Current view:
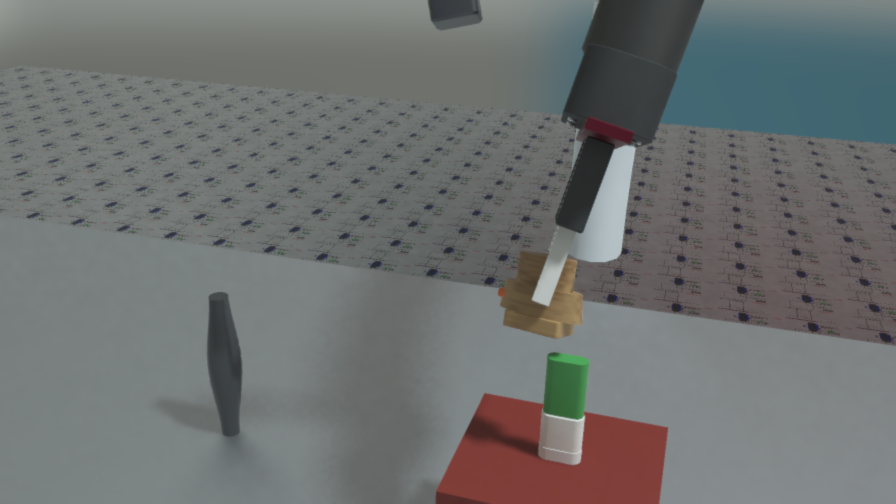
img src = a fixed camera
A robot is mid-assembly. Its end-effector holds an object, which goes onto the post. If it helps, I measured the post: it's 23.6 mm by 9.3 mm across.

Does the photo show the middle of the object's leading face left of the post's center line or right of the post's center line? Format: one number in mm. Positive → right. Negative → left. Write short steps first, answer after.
Bottom at (537, 329), post at (568, 358)
Gap along the axis ≈ 12.3 mm
Pushed straight on, it lands at (536, 349)
Its miss has a component of 32.7 px left
Scale that way ≈ 1.79 px/mm
Offset = 32.7 / 1.79 = 18.3 mm
Answer: -18.3
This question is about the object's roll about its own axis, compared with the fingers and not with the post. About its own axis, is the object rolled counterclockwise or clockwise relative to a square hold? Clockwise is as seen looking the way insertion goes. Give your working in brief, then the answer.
Across its bottom, its midline runs from (511, 323) to (565, 337)
Square in the fingers, that would run from (506, 325) to (568, 334)
So it's rolled about 29° clockwise
Answer: clockwise
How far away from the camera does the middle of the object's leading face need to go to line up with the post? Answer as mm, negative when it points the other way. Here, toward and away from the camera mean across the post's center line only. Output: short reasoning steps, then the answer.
Bottom at (537, 329), post at (568, 358)
Gap along the axis ≈ 12.3 mm
Pushed straight on, it lands at (536, 349)
Its miss has a component of 6.4 px farther from the camera
Scale that way ≈ 0.89 px/mm
Offset = 6.4 / 0.89 = 7.2 mm
Answer: -7.2
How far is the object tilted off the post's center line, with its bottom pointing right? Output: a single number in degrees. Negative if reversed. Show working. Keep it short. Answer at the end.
Bottom at (537, 329)
30 mm back along its center line: (544, 277)
If it were straight, that would be at (541, 281)
The difference has a component of 3.1 px right
At about 1.82 px/mm, that's 3.1 / 1.82 = 1.7 mm
Its upper end leans asin(1.7 / 30) = 3° that way, so its bottom points left
Answer: -3
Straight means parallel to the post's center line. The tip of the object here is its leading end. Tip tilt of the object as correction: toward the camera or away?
As correction, the tip should be tilted 17° away from the camera.
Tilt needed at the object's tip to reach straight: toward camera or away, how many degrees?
Away, 17°
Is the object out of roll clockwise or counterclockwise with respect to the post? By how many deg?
clockwise, 20 degrees
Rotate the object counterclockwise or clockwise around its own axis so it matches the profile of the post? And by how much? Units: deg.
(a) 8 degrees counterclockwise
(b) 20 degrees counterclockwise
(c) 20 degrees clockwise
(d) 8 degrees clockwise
b
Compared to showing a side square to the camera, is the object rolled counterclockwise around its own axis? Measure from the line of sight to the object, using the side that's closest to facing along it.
no
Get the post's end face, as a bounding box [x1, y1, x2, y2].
[547, 352, 589, 365]
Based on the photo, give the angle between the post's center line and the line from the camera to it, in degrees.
60 degrees
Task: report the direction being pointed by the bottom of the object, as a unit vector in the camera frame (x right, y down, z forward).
[-0.12, 0.98, 0.13]
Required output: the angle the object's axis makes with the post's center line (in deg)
17 degrees
